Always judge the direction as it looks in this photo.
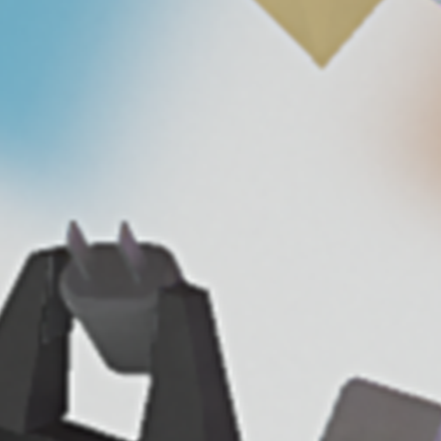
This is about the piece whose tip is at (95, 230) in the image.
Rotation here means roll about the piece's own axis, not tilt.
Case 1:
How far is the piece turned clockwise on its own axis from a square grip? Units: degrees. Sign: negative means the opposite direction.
-16
